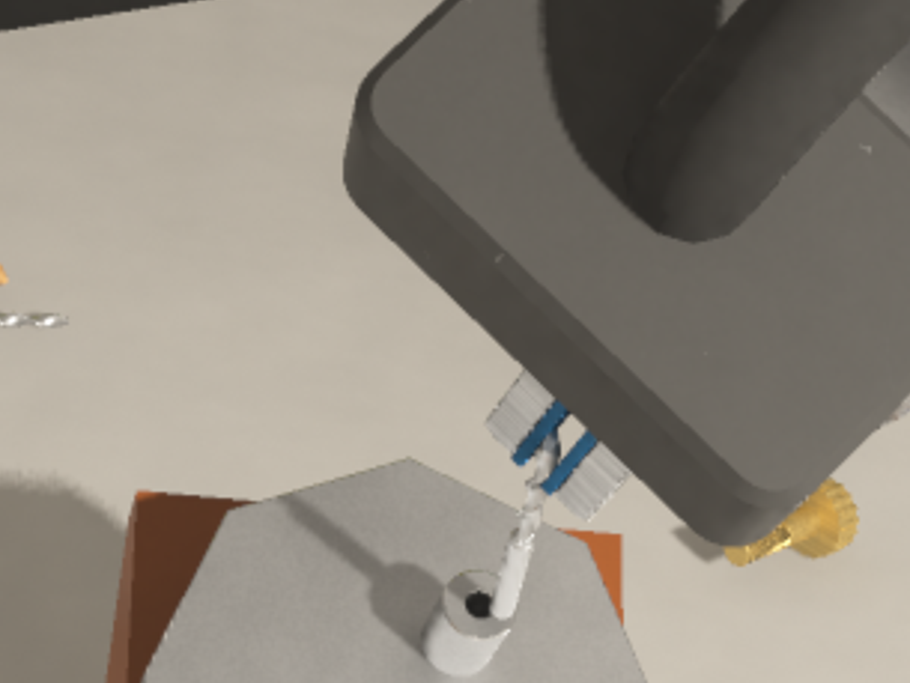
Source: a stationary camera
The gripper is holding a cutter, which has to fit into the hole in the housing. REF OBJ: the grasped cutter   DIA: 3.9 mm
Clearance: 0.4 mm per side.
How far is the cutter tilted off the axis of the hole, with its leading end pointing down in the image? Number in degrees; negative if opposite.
3
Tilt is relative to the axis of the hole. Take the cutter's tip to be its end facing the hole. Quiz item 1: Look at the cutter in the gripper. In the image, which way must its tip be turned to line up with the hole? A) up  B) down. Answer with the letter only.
A
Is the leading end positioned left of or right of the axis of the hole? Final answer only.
right
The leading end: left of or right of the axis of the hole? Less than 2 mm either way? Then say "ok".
right
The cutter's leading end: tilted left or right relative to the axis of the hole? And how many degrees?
right, 6 degrees
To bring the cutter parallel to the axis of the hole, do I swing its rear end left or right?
right
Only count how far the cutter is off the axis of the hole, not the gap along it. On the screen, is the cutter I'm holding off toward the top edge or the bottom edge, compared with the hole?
bottom
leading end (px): [501, 608]
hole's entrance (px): [480, 604]
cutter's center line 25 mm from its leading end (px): [521, 540]
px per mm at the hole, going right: 6.1
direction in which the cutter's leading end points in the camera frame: [-0.05, 0.43, 0.90]
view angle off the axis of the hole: 25 degrees
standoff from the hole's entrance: 3.1 mm
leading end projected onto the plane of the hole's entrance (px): [497, 615]
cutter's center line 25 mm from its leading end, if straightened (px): [539, 549]
